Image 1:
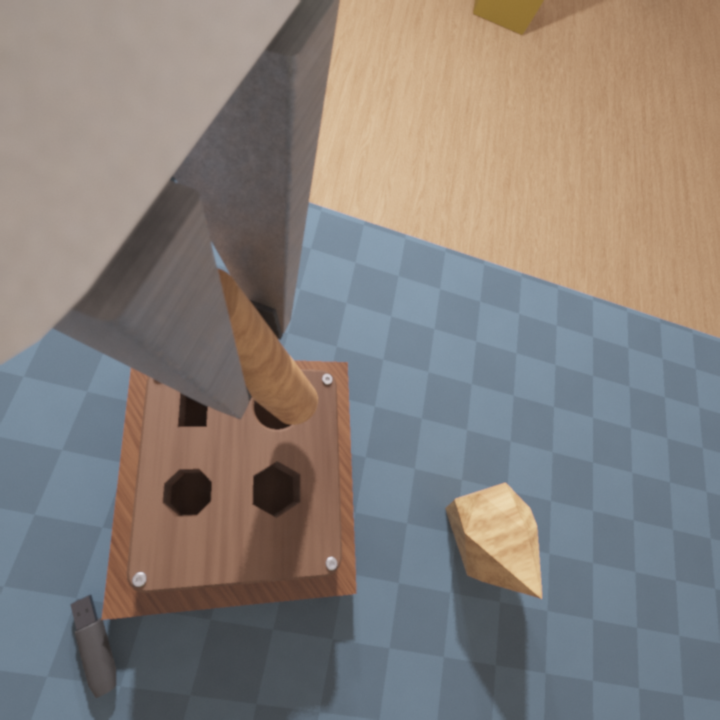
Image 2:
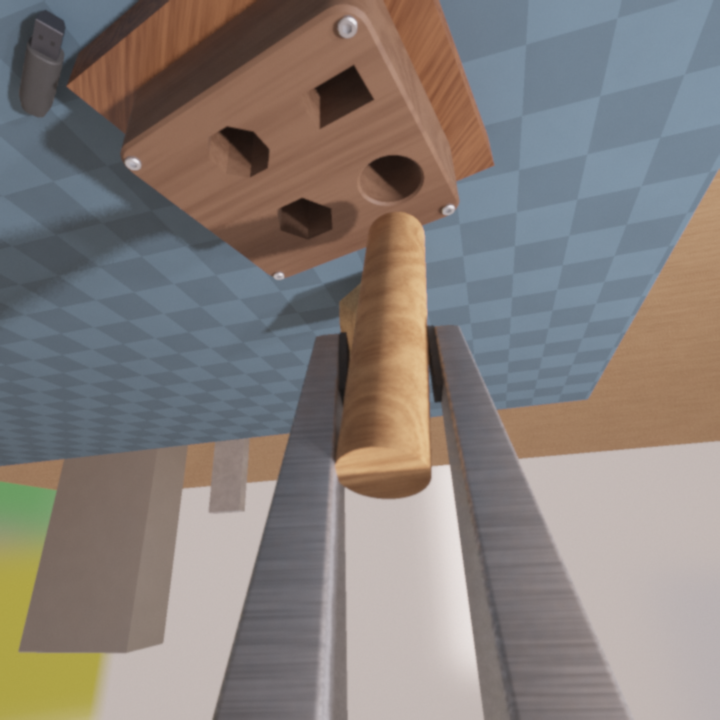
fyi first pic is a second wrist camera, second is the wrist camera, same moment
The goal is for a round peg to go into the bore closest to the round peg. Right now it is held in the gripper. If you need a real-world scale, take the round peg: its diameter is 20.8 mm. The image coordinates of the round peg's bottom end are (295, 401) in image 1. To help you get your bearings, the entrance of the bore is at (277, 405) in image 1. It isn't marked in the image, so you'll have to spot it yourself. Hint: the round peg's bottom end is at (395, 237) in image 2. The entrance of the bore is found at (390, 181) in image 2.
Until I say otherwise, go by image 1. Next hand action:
Swing the round peg's back end 22 degrees right and 3 degrees down in the image, pivoting on its tip. Move the round peg 6 mm left and 2 mm up in the image. Then push it straight in.
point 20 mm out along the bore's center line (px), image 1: (281, 397)
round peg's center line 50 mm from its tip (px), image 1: (259, 365)
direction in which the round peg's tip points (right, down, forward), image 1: [0.12, 0.36, 0.92]
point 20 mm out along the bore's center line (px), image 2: (394, 223)
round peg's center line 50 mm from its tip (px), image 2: (390, 327)
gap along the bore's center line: 21 mm
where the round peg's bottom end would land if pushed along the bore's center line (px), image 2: (391, 194)
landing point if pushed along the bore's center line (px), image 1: (289, 410)
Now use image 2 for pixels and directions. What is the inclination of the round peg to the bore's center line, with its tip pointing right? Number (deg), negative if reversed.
4
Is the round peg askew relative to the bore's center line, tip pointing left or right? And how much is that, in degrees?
right, 4 degrees
